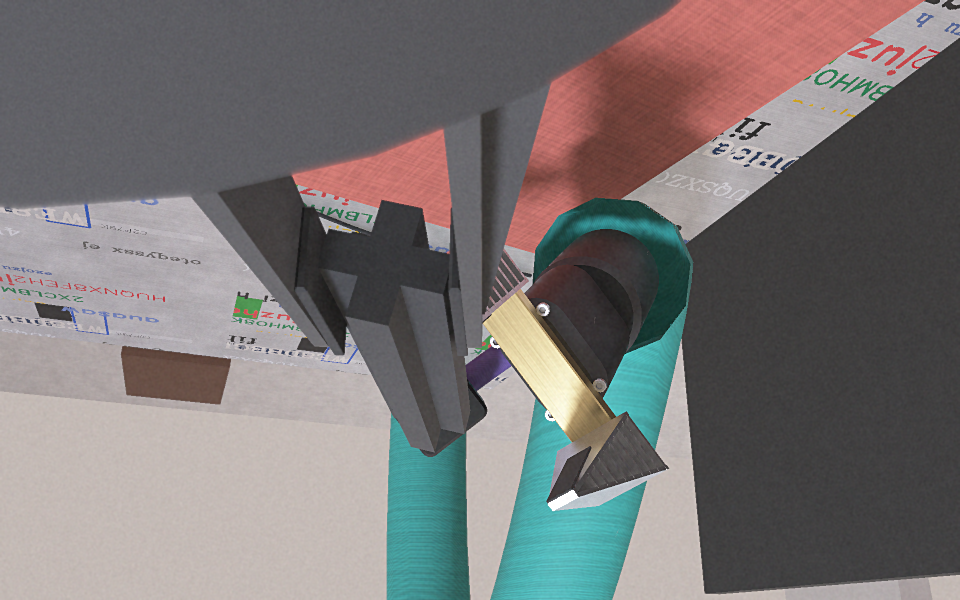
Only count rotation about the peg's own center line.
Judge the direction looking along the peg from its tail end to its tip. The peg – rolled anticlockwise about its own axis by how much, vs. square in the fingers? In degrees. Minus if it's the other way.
-13
